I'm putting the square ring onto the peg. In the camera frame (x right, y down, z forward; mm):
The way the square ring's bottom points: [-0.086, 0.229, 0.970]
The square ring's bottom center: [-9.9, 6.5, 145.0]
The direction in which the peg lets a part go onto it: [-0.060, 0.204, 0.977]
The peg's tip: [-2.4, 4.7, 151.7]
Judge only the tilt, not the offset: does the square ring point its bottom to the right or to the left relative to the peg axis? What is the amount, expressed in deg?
left, 1°
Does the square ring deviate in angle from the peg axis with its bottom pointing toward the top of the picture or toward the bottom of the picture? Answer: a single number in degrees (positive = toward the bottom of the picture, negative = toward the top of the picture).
2
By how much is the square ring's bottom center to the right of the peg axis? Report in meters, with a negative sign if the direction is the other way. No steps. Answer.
-0.0078
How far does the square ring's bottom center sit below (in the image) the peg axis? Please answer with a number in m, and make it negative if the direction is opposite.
0.0031
